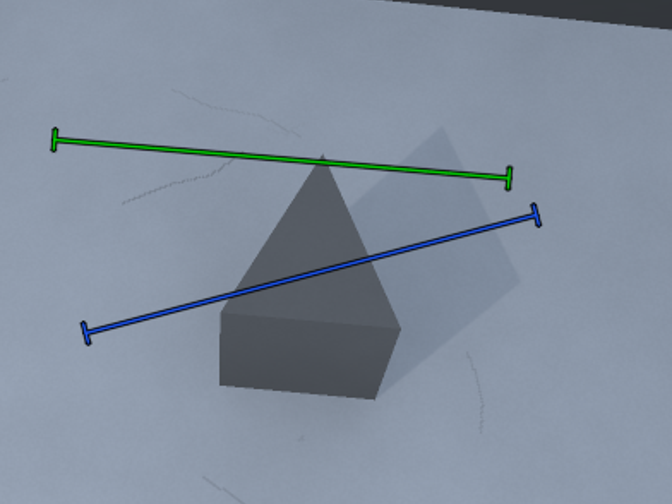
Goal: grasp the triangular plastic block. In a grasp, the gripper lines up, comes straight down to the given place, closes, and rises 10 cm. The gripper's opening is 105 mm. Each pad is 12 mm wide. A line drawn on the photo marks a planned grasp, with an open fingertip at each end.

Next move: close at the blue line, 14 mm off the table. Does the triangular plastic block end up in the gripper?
Yes
